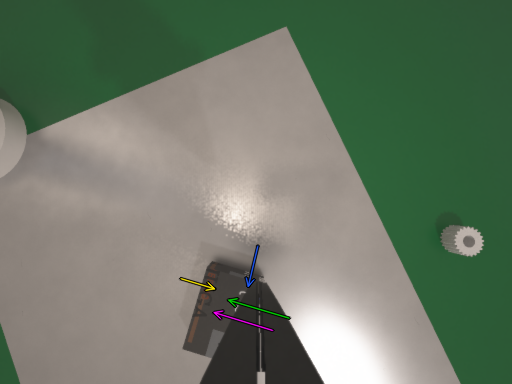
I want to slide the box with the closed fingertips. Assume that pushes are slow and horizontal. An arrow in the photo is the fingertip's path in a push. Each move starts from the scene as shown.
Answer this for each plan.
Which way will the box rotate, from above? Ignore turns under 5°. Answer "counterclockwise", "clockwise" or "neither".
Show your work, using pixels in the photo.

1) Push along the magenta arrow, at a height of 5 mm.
Center of mass: (225, 310)
Path: (272, 330) to (214, 312)
Looking along the push, its line passes 7 mm left of the center of mass.
Pushing on the left turns it clockwise.
Answer: clockwise

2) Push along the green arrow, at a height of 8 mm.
Center of mass: (225, 310)
Path: (289, 318) to (228, 300)
Looking along the push, its line passes 8 mm right of the center of mass.
Pushing on the right turns it counterclockwise.
Answer: counterclockwise
